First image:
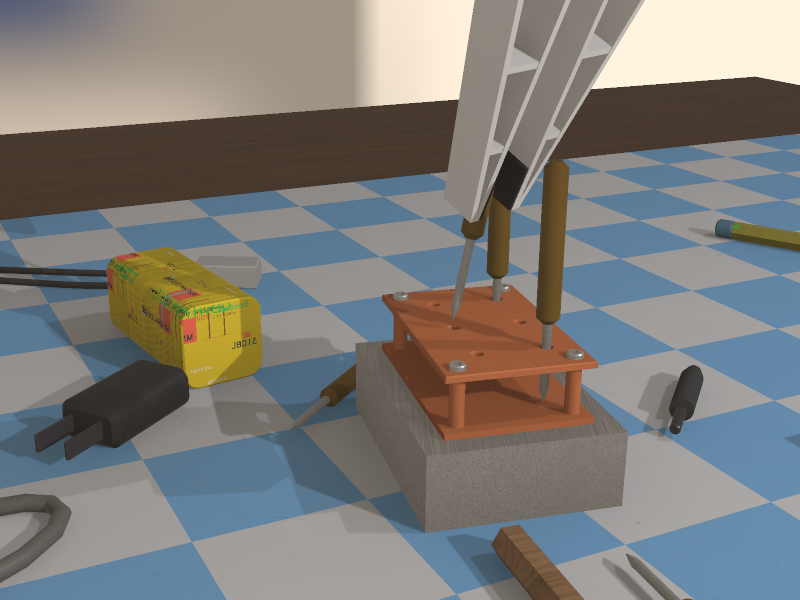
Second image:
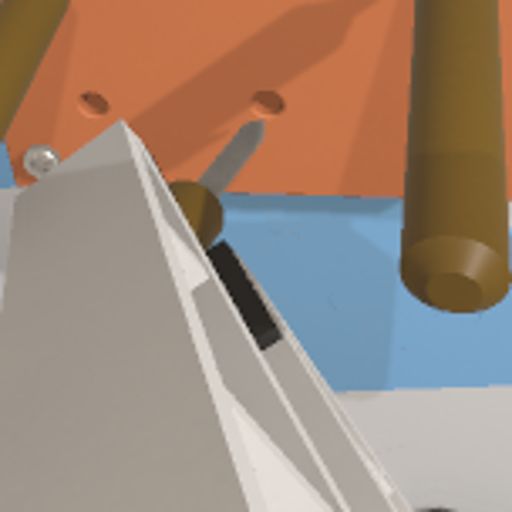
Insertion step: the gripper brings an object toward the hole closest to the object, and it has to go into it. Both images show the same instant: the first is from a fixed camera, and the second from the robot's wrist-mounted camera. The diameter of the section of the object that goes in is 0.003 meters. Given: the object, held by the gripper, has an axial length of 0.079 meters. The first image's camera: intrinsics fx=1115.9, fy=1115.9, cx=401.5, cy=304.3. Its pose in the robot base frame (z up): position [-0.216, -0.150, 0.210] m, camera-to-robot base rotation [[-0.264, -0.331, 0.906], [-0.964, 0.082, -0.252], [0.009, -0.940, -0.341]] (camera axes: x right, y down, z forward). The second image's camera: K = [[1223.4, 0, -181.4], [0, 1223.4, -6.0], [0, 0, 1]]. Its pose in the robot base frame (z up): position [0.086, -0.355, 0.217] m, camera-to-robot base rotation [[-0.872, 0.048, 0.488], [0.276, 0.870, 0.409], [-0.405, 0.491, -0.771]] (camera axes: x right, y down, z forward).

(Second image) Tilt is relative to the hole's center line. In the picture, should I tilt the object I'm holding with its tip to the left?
Yes
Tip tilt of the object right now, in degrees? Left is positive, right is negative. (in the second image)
-11°
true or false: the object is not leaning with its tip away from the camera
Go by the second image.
false
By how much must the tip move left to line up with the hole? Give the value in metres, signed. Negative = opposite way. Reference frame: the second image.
0.000
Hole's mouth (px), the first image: (454,327)
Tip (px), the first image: (452,318)
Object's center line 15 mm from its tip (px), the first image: (462,275)
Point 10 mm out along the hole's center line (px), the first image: (454,299)
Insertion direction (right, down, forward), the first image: [-0.01, 0.94, 0.34]
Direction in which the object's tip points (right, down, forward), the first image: [-0.21, 0.96, 0.16]
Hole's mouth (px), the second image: (267,104)
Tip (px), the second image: (262,120)
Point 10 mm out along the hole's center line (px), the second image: (257,149)
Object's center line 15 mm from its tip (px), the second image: (227,164)
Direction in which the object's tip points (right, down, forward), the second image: [0.56, -0.27, 0.78]
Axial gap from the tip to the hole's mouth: 0.003 m
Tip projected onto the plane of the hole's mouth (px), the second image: (265,107)
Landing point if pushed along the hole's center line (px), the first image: (452,327)
